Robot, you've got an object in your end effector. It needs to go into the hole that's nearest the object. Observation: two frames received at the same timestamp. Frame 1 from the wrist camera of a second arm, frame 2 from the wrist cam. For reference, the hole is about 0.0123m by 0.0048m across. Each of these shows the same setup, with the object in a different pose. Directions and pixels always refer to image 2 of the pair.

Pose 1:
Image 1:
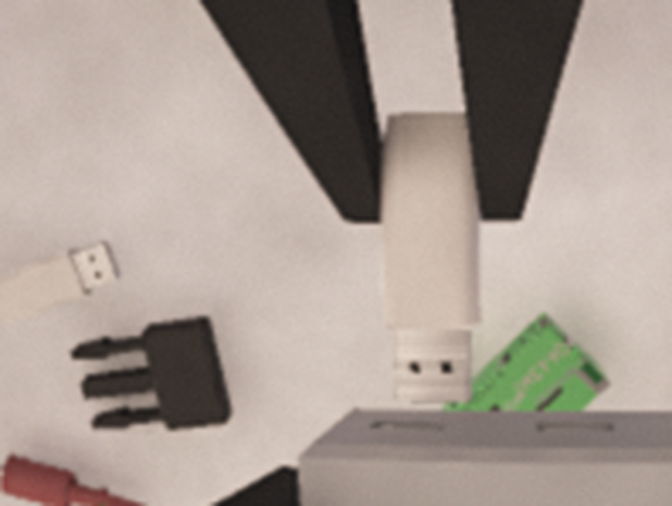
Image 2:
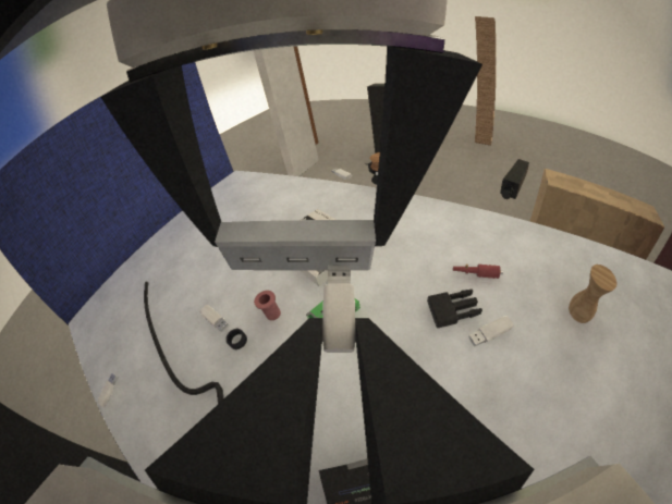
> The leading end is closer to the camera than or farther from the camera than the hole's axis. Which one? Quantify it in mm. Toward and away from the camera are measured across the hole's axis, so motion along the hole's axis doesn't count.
0.6 mm farther

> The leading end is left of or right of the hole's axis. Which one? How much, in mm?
4.3 mm left

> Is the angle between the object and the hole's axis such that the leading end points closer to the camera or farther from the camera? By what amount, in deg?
0°

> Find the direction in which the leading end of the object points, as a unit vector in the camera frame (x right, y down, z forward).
[0.00, -0.83, 0.56]

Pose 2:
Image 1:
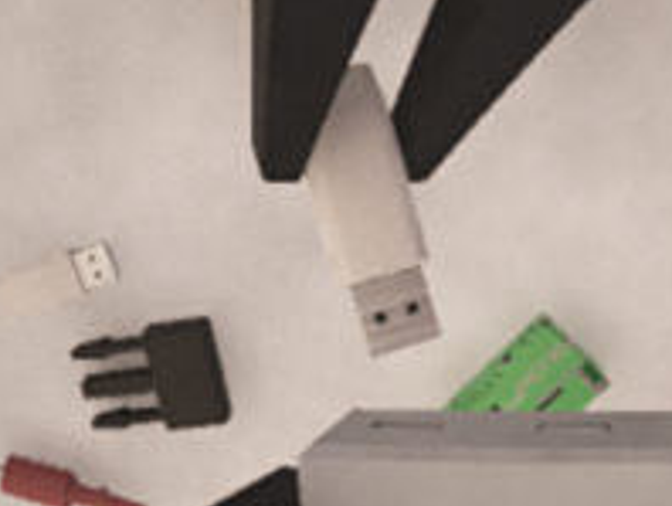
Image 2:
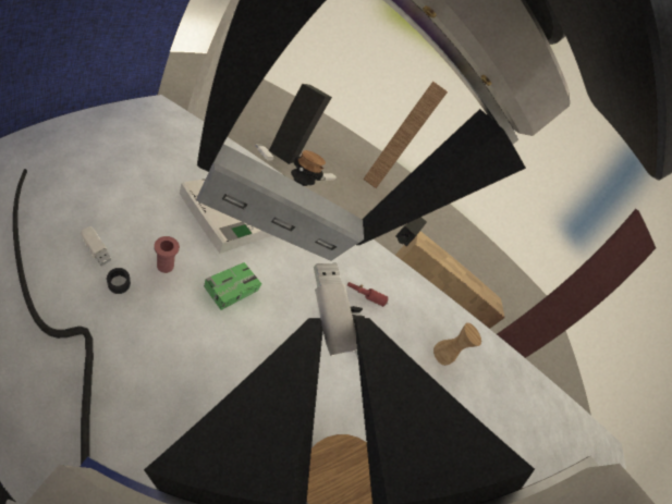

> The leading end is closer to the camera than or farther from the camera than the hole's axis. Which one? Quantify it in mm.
0.1 mm farther

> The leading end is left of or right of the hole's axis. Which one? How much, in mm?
0.1 mm left

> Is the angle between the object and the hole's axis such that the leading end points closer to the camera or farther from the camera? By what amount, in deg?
10° closer

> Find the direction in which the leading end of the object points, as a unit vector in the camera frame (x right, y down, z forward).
[-0.21, -0.90, 0.38]

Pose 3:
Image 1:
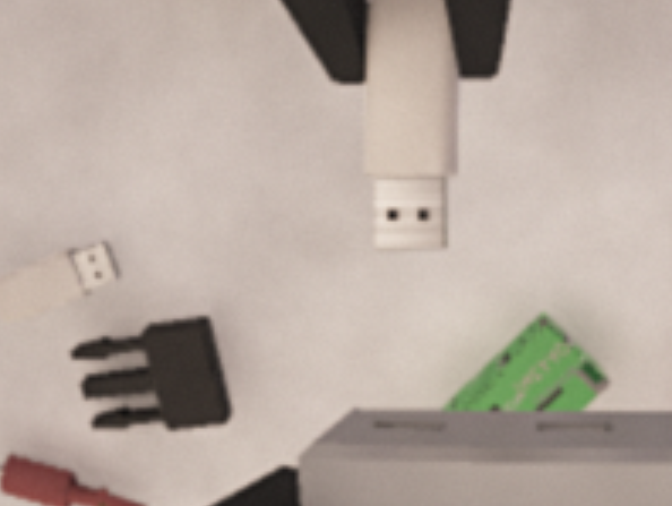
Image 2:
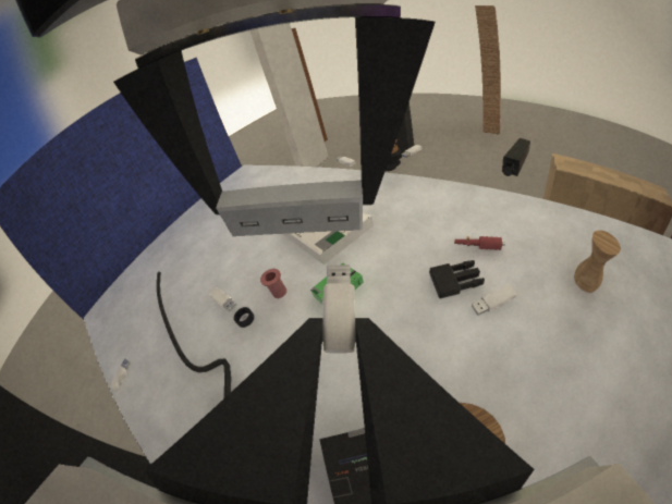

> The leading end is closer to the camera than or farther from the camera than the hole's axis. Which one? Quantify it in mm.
6.3 mm farther

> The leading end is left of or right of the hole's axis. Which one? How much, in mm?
0.5 mm right

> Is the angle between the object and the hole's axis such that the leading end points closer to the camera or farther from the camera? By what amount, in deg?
1° closer

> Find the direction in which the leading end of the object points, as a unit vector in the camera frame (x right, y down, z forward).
[0.00, -0.84, 0.54]
